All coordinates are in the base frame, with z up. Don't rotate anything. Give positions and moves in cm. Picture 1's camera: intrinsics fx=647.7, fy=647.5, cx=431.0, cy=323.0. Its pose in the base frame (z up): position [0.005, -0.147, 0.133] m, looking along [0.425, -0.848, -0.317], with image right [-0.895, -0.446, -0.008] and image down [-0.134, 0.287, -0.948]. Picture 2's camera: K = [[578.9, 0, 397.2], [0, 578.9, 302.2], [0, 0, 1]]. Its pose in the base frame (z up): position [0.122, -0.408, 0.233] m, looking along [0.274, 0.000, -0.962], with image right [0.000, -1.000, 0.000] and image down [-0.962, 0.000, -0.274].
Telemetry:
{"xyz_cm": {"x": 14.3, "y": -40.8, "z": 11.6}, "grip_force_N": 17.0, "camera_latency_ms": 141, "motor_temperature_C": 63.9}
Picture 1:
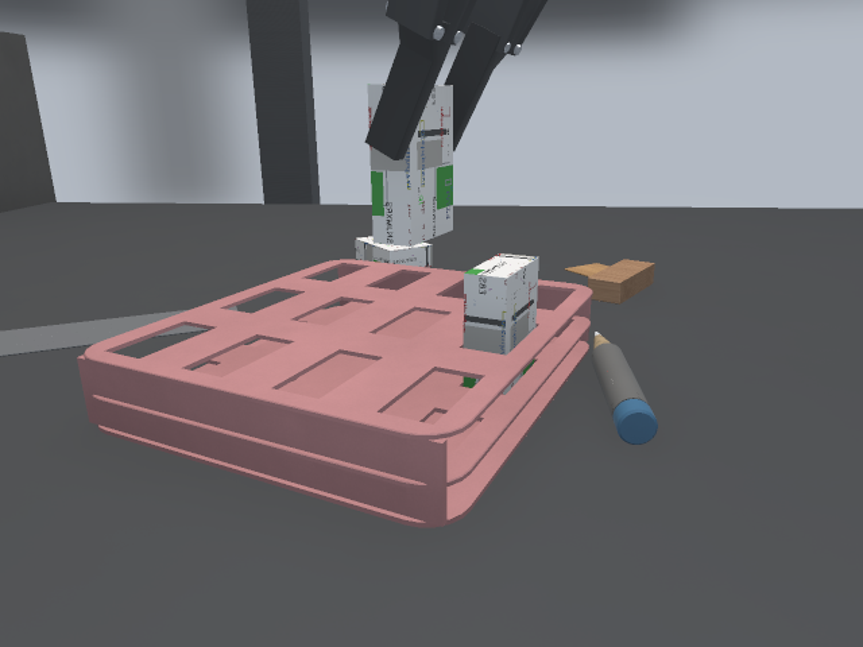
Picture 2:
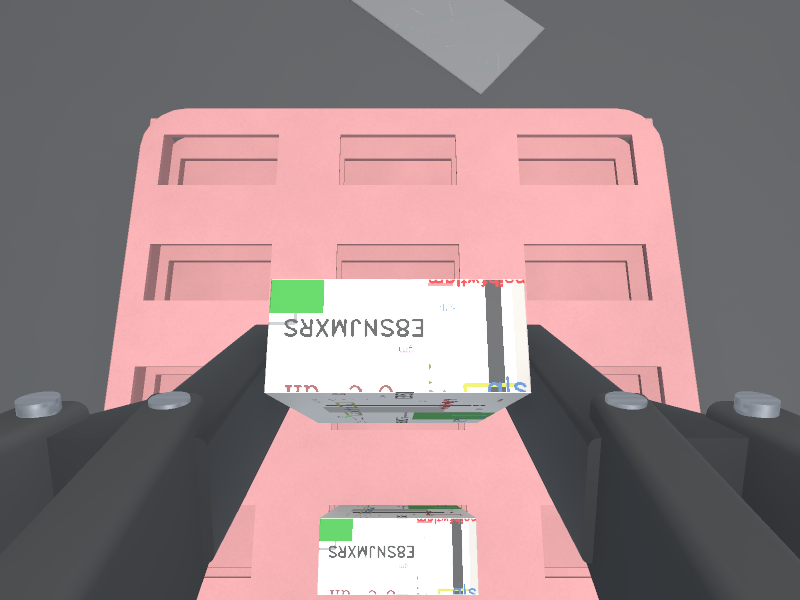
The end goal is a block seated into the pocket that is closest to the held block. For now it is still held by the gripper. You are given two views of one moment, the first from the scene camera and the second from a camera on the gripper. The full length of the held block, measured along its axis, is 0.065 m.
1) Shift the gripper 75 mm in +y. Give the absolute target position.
{"x": 14.3, "y": -33.3, "z": 11.6}
